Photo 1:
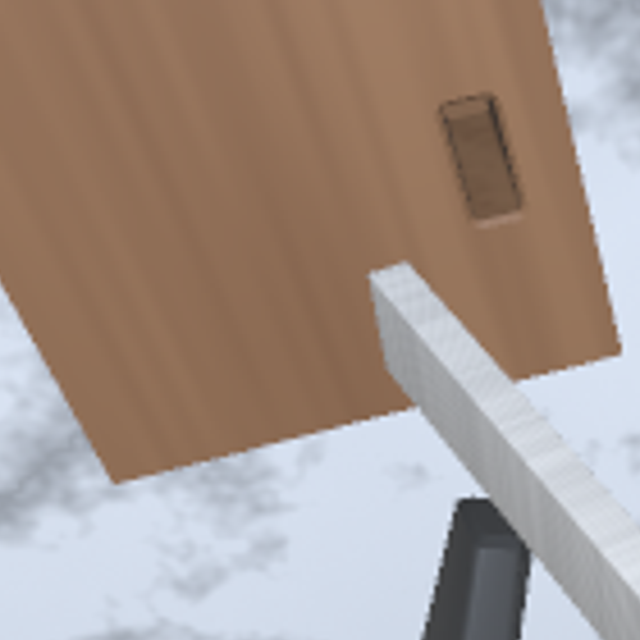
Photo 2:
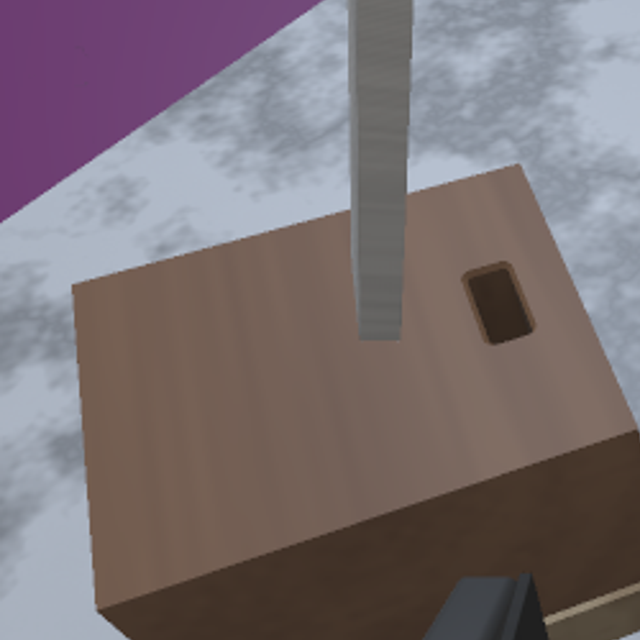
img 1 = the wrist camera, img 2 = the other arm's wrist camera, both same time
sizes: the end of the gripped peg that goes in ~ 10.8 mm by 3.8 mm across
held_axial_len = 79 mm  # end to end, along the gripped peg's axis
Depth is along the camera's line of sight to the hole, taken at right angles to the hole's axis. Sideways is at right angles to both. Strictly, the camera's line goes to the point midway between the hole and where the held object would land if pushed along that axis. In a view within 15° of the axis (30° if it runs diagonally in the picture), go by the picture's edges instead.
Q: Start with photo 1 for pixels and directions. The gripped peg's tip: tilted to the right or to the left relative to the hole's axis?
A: left
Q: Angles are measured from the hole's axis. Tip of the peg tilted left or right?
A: Left
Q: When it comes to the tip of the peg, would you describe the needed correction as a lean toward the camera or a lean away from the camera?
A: Away
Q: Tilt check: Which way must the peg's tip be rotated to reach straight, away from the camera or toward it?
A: The tip must be rotated 7° away from the camera.
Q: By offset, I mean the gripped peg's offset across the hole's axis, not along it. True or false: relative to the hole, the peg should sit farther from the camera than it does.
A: False
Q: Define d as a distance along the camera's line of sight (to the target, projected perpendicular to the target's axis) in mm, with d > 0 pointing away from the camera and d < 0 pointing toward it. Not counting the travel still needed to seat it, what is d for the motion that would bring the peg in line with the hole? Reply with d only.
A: -8.2
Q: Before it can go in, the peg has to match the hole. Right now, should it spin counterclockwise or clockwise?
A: counterclockwise
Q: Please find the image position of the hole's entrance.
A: (483, 163)
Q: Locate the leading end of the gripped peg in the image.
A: (395, 315)
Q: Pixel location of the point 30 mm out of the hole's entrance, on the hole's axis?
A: (530, 315)
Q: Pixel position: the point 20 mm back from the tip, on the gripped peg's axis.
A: (494, 433)
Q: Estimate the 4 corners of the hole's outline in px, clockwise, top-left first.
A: (440, 109), (493, 97), (523, 213), (474, 225)
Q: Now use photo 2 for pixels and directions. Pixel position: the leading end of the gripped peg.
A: (375, 302)
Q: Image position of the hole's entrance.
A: (498, 301)
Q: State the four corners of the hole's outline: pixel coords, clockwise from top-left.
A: (464, 275), (506, 263), (532, 329), (489, 342)
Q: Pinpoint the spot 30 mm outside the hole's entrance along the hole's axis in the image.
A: (417, 69)
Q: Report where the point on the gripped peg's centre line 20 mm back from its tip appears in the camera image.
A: (377, 146)
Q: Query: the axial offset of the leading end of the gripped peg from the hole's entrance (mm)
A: 11.3
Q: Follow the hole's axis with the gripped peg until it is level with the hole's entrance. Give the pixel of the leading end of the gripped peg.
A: (411, 376)
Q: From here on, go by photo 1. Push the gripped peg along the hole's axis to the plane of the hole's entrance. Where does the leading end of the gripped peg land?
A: (386, 259)
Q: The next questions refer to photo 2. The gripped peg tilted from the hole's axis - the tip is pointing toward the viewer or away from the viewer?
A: away
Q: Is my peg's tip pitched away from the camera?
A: Yes.
